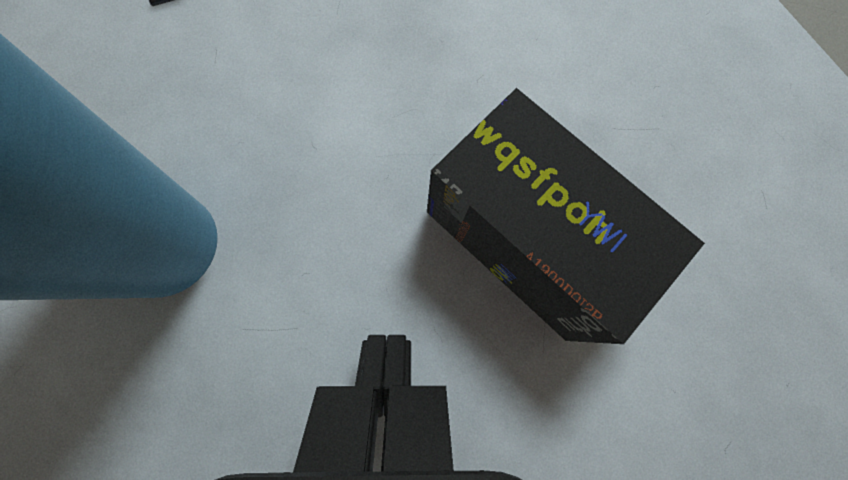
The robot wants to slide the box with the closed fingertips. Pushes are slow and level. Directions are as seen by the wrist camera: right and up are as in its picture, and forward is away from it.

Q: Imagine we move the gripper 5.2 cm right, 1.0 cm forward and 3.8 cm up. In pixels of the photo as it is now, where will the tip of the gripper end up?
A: (518, 245)

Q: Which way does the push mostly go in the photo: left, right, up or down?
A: right

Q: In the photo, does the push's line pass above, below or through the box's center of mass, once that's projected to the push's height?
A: Through it

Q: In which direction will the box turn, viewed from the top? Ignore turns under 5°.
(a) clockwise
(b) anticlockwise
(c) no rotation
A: c

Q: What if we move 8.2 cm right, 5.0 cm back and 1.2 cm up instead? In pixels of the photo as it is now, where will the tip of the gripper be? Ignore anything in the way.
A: (702, 354)
